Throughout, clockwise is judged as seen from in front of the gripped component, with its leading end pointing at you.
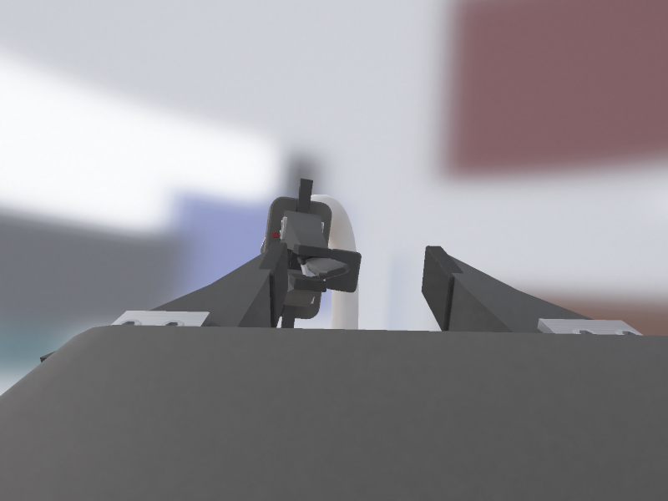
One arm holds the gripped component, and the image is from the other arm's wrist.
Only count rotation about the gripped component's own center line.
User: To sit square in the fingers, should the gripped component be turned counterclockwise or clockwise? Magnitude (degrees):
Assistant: Clockwise, 23°
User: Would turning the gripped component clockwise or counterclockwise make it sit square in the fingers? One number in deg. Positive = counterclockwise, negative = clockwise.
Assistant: -23
